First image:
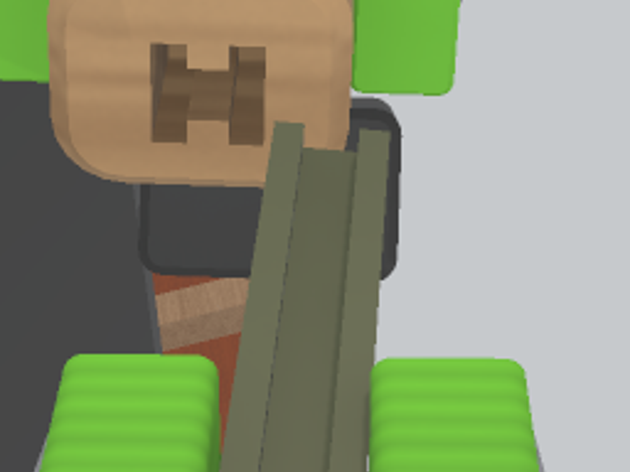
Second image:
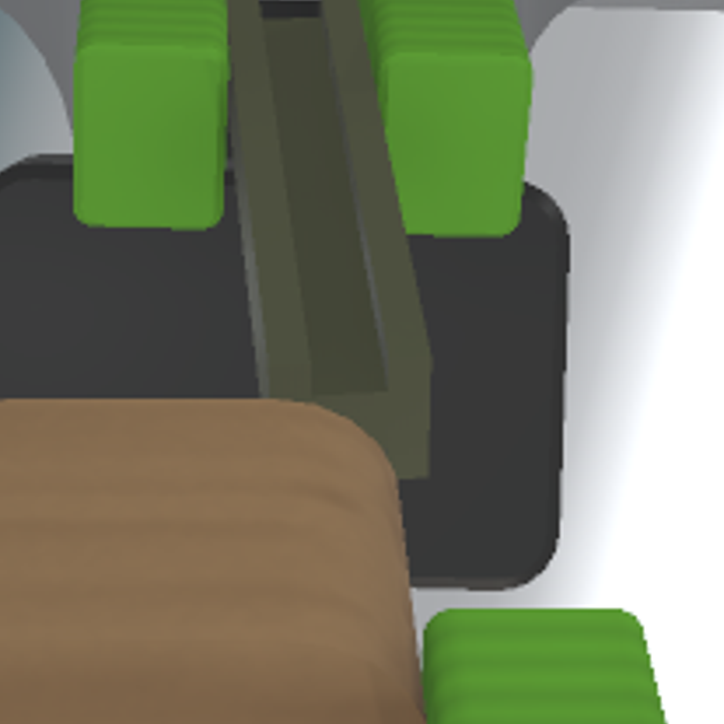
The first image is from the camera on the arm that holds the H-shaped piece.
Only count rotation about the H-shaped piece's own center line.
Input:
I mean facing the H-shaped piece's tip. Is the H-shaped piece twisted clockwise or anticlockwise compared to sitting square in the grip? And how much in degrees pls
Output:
Anticlockwise, 3°

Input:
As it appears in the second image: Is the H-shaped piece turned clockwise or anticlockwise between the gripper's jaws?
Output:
Anticlockwise

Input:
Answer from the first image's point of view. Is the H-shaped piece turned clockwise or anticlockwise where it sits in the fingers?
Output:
Clockwise
